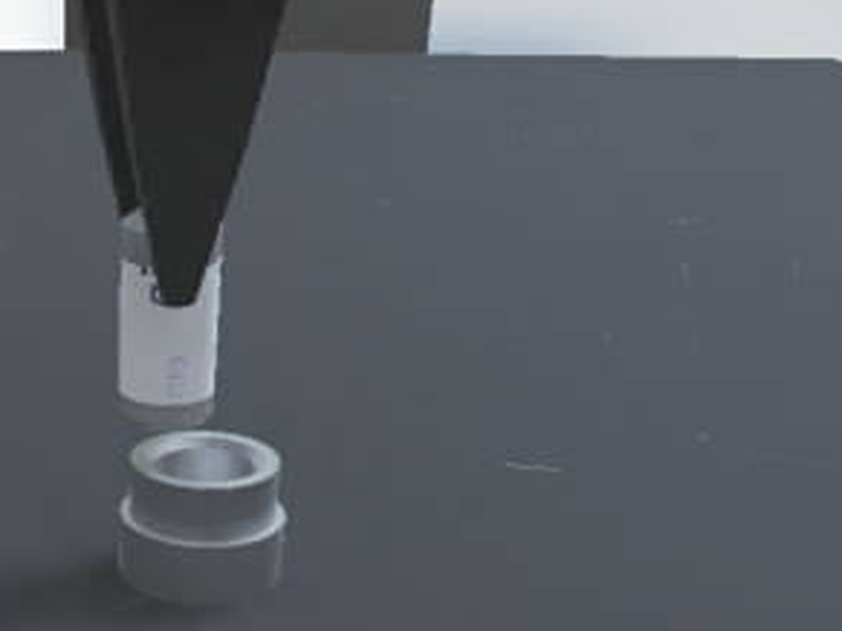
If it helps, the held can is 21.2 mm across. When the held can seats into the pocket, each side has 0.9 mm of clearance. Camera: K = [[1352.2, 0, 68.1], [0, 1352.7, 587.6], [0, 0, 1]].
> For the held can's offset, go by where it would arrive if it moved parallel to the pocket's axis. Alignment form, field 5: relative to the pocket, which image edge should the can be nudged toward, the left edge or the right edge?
Right edge
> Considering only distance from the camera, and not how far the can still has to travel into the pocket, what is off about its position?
It is too far from the camera
